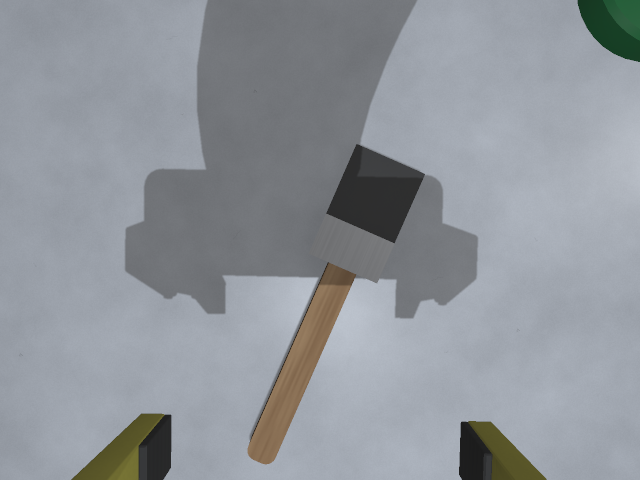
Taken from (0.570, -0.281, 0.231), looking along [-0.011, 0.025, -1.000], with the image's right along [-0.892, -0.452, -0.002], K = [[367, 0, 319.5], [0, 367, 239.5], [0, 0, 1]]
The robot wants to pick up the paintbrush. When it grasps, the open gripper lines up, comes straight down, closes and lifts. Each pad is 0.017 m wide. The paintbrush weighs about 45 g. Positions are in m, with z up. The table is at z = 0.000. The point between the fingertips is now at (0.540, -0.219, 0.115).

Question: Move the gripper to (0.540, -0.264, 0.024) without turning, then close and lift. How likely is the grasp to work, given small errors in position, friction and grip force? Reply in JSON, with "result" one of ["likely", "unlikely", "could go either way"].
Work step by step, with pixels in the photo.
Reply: Open fingertips: (273, 278) and (436, 282)
Their height above the table: 0.024 m
Way in: clear.
Between the pads: nothing. They close 0.011 m short of it.
Answer: {"result": "unlikely"}
